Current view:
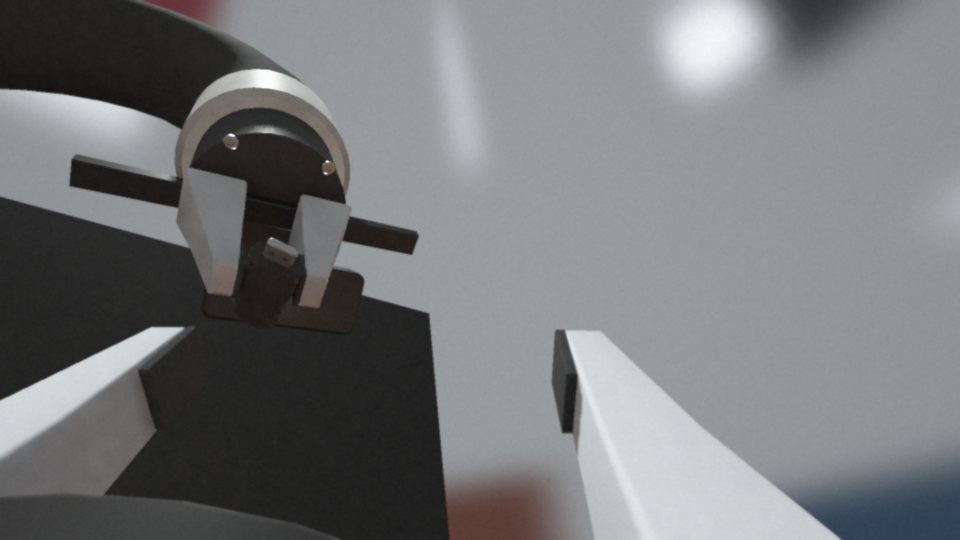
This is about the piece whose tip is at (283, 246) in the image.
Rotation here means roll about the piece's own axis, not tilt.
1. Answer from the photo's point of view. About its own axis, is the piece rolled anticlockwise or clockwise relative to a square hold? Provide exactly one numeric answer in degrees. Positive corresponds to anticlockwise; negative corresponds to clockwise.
-19
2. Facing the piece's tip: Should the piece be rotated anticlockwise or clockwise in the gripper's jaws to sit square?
anticlockwise
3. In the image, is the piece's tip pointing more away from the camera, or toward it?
toward
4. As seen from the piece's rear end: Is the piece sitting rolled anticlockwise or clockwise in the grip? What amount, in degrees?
anticlockwise, 19°
